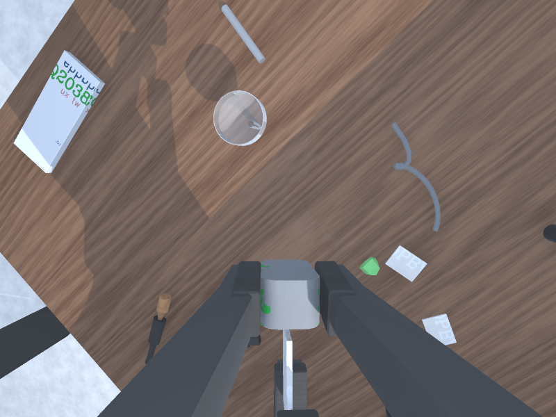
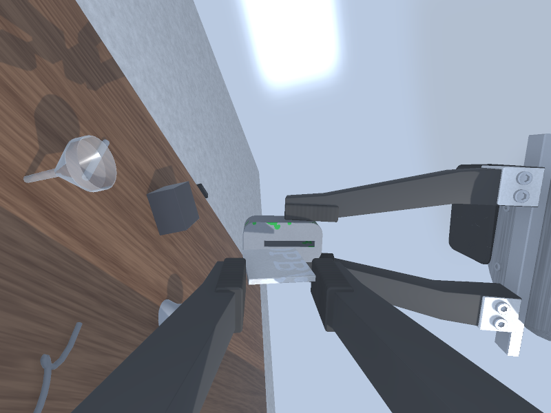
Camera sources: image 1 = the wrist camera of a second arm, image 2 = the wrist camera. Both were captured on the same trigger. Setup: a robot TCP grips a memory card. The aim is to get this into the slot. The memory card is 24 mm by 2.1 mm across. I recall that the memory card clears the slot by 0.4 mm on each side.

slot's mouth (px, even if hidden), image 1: (289, 312)
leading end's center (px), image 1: (287, 331)
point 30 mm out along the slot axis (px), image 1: (288, 392)
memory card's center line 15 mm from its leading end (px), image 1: (287, 369)
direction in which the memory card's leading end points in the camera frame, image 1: [0.00, -0.99, 0.11]
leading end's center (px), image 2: (269, 251)
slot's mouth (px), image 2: (289, 243)
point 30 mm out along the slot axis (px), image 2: (297, 266)
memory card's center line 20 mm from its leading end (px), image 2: (276, 267)
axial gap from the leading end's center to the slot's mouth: 11.3 mm
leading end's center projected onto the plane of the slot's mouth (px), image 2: (268, 243)
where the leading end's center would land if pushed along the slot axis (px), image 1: (287, 303)
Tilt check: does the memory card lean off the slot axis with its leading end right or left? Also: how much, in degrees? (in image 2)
6° left
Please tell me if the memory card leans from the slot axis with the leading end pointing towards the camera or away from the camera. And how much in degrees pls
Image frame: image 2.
2° towards
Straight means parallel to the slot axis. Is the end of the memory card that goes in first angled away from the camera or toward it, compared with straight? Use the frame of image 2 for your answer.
toward
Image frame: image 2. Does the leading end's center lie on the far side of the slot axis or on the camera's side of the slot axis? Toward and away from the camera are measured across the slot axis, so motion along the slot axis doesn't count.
camera's side
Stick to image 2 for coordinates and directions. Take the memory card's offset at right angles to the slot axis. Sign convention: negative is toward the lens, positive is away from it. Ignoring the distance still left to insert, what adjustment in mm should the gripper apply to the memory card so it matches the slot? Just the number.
2.5
